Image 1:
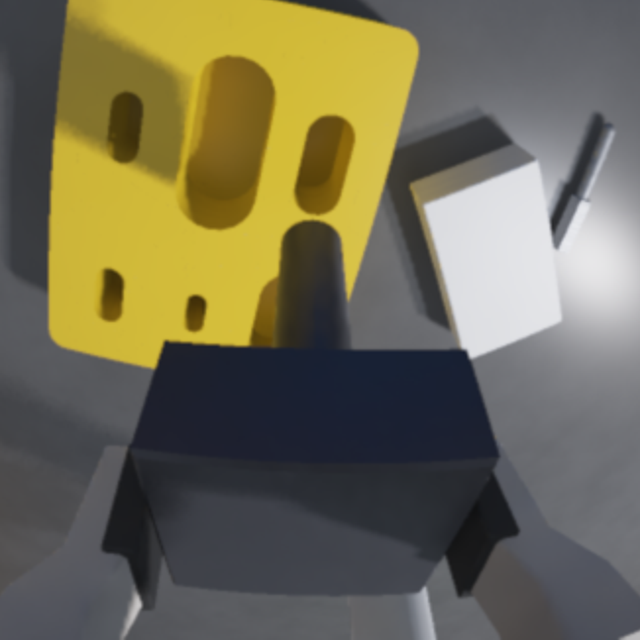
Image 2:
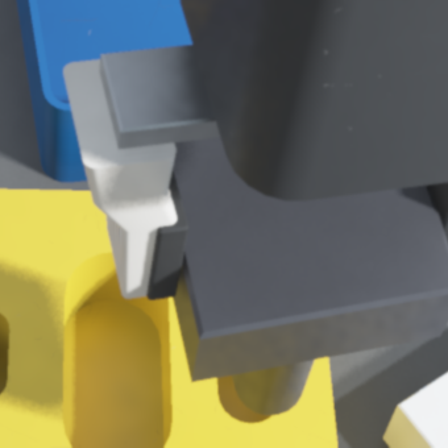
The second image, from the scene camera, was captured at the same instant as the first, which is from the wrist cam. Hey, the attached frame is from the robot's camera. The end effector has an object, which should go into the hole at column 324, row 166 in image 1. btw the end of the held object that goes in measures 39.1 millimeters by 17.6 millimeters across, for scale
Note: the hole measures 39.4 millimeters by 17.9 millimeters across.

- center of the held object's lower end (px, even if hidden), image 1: (309, 274)
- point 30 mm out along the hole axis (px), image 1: (332, 198)
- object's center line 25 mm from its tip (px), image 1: (309, 330)
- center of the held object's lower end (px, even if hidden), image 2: (258, 342)
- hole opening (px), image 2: (246, 357)
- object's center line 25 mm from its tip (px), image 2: (268, 303)
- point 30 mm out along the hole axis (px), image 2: (259, 307)
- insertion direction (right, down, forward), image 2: [-0.07, 0.64, 0.76]
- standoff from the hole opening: 46.8 mm
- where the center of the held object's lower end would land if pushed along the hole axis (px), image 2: (237, 419)
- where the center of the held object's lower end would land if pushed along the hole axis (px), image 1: (302, 210)

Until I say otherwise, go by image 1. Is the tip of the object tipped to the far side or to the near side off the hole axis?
near side

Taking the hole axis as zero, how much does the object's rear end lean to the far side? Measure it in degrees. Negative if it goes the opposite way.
5

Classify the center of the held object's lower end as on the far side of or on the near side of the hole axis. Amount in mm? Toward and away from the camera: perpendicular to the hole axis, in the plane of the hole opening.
far side, 15.7 mm

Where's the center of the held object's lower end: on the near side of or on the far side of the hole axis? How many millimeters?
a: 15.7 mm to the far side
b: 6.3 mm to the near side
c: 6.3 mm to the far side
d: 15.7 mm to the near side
a

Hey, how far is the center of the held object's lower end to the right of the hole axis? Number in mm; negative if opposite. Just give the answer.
-10.6

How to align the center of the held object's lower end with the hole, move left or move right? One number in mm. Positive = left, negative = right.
-10.6

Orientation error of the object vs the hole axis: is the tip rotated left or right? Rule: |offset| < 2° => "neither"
right

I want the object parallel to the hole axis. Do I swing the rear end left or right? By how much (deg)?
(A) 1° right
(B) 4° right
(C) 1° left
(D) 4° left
B

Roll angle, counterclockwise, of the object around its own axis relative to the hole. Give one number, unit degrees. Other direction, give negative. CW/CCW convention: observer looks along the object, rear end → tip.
11

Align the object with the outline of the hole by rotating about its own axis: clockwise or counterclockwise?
clockwise

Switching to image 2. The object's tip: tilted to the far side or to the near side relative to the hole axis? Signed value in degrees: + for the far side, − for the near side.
6
